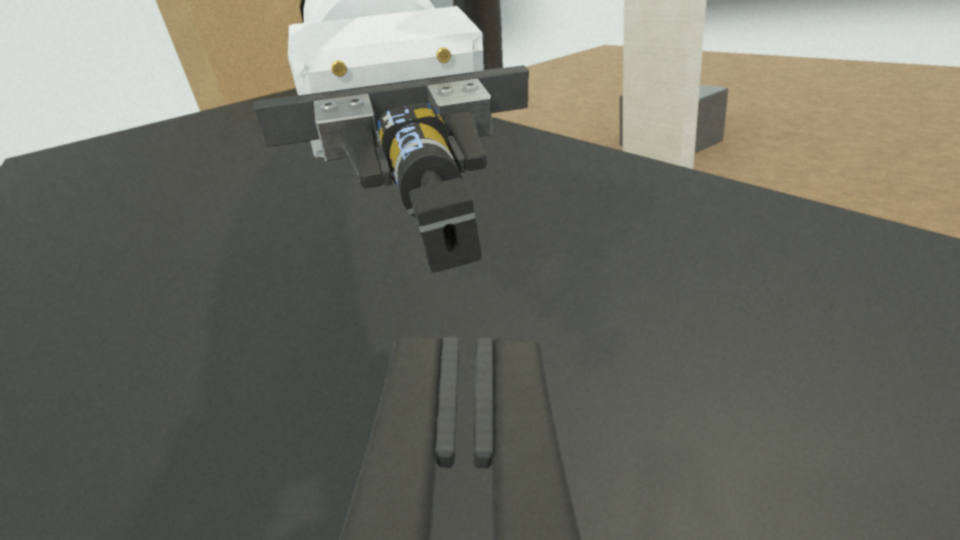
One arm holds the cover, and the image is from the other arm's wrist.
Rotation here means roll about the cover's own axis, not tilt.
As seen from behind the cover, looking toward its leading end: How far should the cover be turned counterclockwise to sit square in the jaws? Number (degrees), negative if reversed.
+5
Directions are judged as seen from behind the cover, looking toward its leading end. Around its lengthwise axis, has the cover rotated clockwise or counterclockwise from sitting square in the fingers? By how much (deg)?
5° clockwise
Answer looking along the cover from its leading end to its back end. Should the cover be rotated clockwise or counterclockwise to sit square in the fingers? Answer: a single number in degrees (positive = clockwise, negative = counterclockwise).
+5
